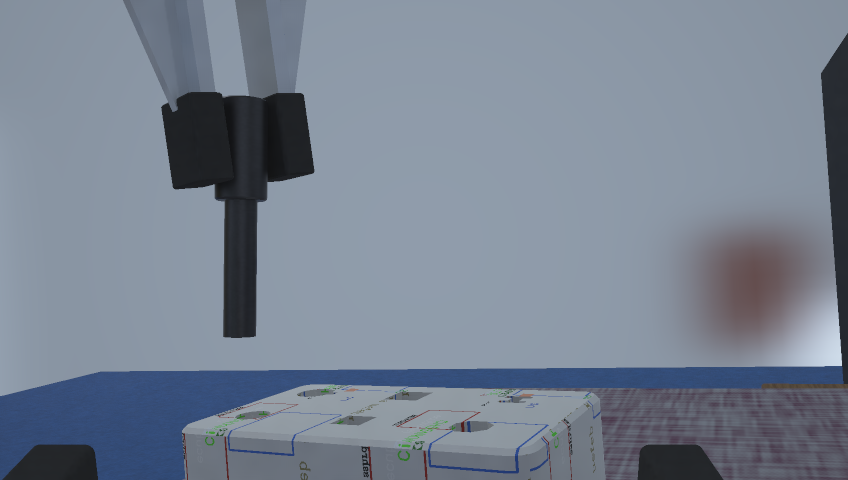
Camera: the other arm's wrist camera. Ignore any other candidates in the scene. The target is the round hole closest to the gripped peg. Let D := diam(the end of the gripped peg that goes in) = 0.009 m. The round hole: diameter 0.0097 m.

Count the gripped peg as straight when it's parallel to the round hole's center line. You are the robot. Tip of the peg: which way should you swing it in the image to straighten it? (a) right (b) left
a
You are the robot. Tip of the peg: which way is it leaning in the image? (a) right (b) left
b
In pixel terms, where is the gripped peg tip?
(239, 336)
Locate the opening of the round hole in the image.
(252, 415)
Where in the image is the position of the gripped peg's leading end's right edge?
(256, 336)
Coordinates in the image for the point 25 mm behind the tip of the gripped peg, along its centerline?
(240, 247)
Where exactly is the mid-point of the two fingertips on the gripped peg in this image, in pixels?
(245, 181)
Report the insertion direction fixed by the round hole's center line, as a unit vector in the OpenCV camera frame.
[0.07, 1.00, 0.00]
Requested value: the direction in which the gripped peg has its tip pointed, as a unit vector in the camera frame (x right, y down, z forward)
[0.00, 1.00, -0.03]
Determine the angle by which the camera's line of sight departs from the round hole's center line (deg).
78
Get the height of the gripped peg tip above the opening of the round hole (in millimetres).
21.7
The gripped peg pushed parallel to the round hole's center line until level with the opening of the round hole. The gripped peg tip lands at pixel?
(245, 413)
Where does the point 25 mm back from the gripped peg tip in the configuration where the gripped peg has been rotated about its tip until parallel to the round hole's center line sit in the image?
(233, 247)
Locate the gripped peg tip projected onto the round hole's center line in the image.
(247, 336)
